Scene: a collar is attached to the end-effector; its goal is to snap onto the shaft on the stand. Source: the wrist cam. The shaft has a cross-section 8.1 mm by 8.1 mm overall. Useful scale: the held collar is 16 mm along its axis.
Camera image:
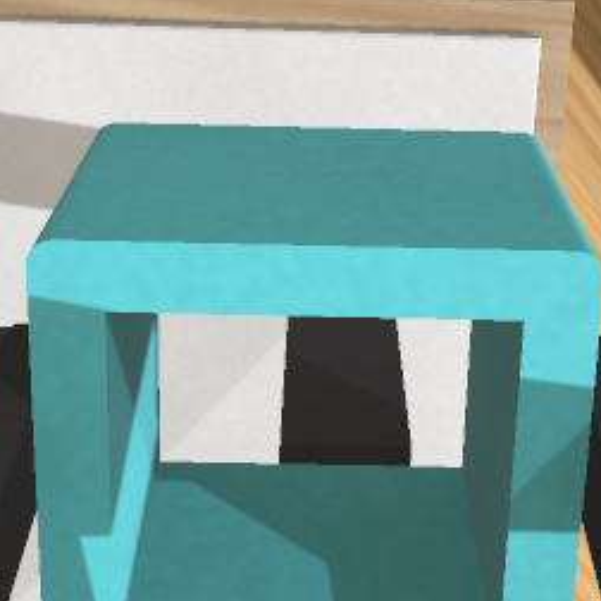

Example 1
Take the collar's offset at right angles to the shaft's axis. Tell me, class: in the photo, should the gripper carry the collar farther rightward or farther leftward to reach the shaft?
It should carry it farther rightward.
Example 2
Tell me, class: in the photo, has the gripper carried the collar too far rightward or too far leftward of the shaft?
It has carried it too far leftward.
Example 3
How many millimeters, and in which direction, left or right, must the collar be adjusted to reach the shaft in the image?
1.7 mm, right
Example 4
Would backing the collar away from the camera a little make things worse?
No
